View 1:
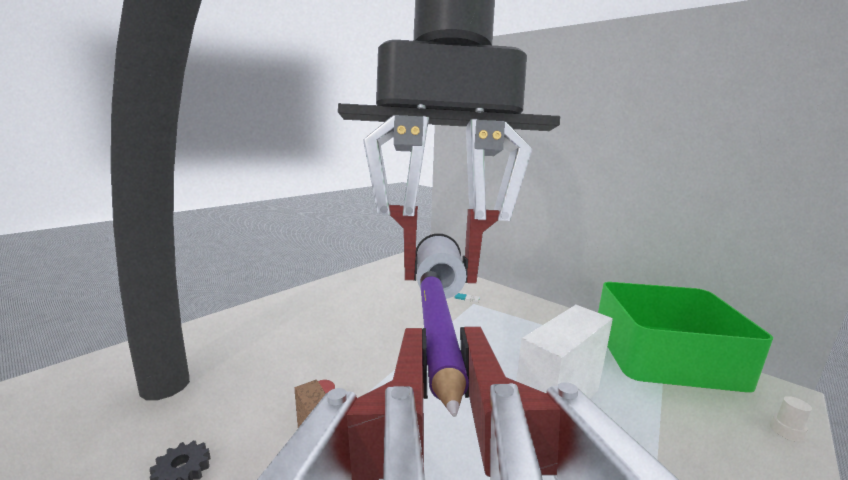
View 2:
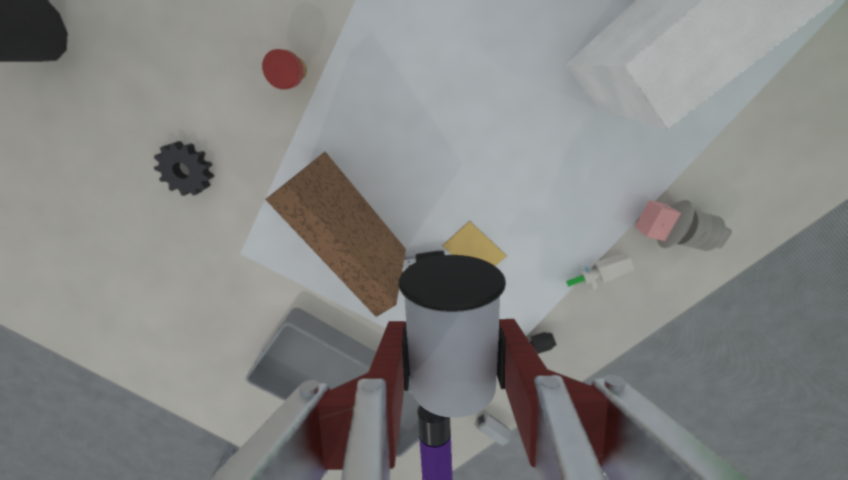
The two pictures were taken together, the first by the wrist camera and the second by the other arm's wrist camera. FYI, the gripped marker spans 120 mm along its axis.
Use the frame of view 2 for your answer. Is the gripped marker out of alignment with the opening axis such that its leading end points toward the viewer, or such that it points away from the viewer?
Away
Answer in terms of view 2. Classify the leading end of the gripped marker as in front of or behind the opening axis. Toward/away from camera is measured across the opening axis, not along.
In front
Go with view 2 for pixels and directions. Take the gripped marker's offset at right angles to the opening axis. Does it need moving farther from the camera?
Yes.
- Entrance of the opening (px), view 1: (441, 276)
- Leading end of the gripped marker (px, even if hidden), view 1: (430, 280)
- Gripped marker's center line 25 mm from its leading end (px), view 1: (432, 295)
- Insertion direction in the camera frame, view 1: [-0.02, -0.26, 0.97]
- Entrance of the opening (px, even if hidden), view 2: (453, 382)
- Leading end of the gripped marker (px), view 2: (433, 408)
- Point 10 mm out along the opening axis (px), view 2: (453, 403)
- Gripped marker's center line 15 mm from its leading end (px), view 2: (435, 440)
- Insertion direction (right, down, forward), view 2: [-0.04, -0.92, -0.39]
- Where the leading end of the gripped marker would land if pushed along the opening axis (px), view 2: (432, 385)
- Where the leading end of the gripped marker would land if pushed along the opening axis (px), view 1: (429, 274)
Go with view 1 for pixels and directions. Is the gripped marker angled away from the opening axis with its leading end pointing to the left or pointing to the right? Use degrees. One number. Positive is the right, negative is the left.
-2
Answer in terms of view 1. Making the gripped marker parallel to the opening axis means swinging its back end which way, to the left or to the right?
Left
